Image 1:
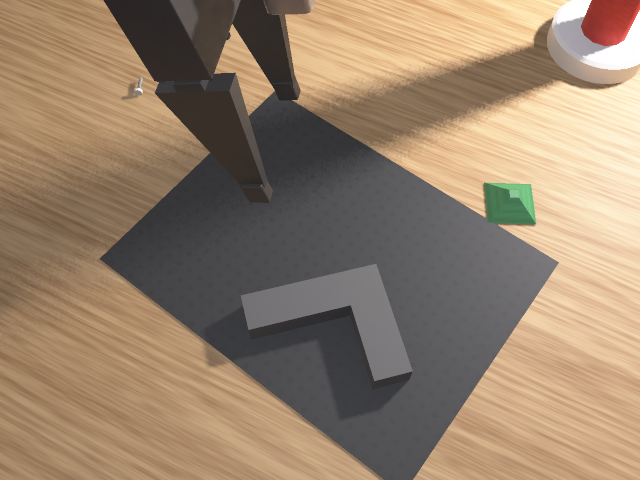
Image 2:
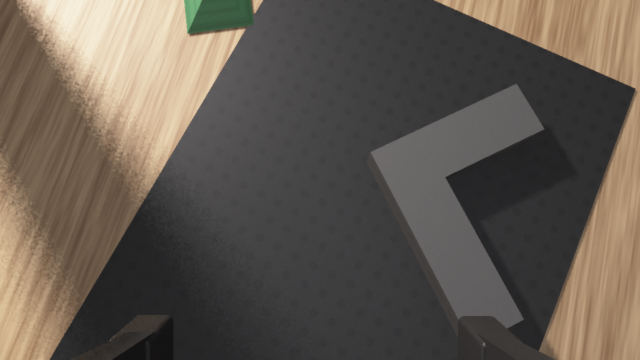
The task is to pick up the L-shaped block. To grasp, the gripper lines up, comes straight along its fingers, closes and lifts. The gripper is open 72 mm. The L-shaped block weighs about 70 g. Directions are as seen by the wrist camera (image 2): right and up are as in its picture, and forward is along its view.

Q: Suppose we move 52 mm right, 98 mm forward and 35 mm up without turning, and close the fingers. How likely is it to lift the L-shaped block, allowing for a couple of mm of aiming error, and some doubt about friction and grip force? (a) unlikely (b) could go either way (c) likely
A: a
